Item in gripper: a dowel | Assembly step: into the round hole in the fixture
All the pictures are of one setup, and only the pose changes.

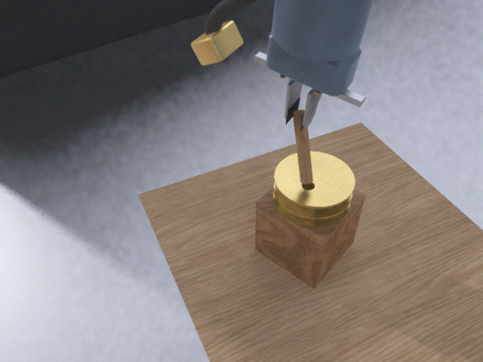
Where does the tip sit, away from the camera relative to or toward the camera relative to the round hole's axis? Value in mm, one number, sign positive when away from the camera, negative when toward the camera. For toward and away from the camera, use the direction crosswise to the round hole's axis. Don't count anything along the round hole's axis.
-4.4

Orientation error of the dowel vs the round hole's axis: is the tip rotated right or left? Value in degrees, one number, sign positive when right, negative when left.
12

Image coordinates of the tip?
(306, 182)

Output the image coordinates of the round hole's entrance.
(308, 185)

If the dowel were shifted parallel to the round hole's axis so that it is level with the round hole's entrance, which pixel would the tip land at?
(306, 188)

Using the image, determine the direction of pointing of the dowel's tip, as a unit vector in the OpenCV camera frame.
[0.15, 0.89, 0.42]

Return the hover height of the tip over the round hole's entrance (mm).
9.0 mm

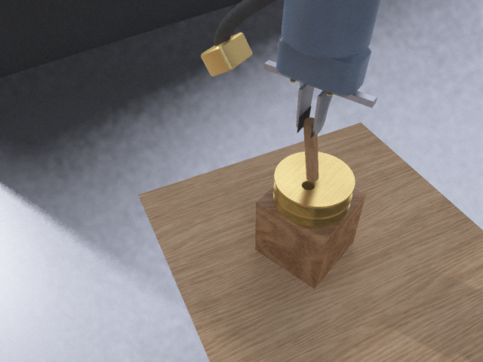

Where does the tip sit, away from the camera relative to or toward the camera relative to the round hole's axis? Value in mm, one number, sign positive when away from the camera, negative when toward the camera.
8.4

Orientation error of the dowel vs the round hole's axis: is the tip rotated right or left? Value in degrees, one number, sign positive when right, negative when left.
7

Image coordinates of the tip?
(312, 178)

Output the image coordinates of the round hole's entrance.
(308, 185)

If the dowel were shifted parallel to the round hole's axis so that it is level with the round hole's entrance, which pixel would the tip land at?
(312, 180)

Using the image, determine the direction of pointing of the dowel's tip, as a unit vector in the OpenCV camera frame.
[0.14, 0.71, 0.69]

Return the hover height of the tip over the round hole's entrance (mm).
2.8 mm
